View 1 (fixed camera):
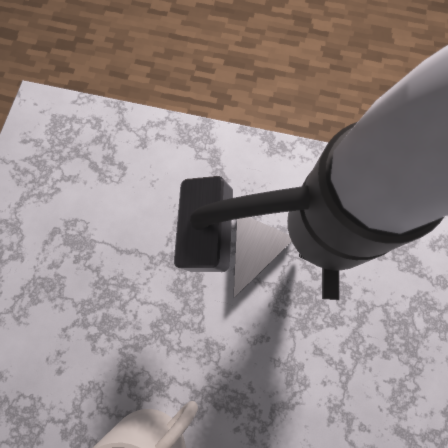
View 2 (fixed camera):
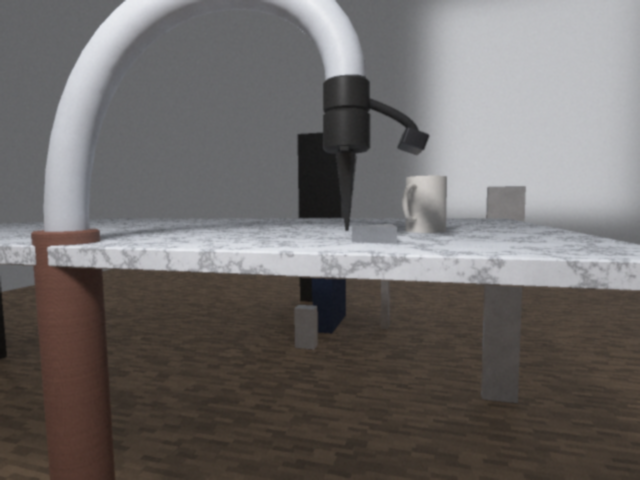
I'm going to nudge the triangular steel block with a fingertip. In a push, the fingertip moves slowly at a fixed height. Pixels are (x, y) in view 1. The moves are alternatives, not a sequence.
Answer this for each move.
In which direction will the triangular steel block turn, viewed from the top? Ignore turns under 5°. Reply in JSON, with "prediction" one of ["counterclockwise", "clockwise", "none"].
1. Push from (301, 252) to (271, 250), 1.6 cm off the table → {"prediction": "counterclockwise"}
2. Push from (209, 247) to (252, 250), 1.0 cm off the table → {"prediction": "none"}
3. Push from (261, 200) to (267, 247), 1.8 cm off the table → {"prediction": "clockwise"}
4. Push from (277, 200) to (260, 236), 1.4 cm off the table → {"prediction": "none"}
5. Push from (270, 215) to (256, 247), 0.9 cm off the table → {"prediction": "none"}
